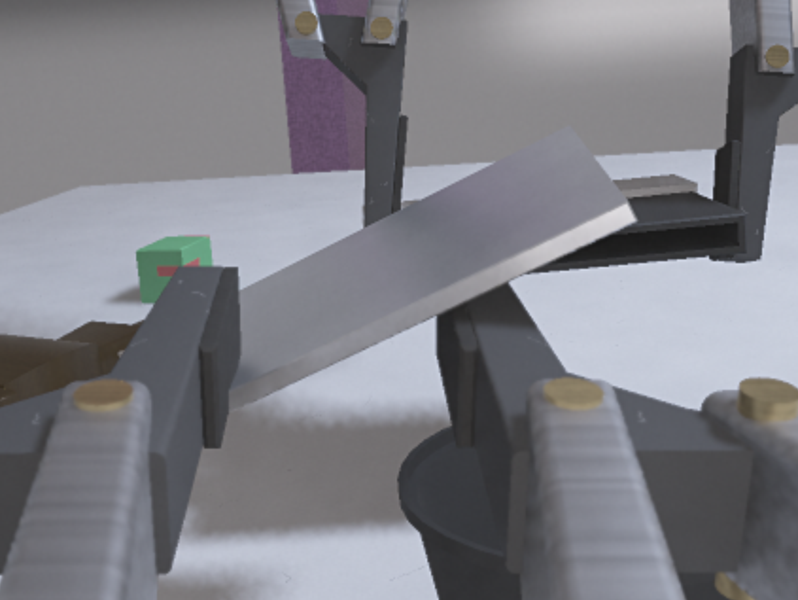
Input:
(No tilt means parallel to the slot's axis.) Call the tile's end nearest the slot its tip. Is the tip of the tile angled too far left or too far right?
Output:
Too far right
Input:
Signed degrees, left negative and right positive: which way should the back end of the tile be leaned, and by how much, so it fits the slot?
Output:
+6.9°
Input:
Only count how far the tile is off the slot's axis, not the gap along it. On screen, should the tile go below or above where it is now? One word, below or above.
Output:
below
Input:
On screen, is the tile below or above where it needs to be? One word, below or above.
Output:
above
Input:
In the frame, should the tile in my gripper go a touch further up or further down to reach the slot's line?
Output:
down
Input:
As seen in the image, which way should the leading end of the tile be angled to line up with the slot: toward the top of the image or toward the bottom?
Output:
bottom
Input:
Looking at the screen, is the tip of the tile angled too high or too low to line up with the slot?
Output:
Too high
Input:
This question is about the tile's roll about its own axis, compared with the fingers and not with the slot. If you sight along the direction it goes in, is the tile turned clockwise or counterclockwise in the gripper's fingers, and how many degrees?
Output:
Counterclockwise, 27.9 degrees
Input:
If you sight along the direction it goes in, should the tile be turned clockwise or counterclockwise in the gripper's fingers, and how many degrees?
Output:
Clockwise, 27.9 degrees
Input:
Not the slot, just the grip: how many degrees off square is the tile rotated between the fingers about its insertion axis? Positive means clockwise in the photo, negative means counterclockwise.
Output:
-27.9°
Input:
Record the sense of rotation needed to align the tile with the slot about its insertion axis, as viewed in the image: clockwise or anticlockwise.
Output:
clockwise
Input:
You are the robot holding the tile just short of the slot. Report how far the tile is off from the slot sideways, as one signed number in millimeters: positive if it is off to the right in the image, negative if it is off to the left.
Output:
-29.7 mm
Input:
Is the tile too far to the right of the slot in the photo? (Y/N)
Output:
N
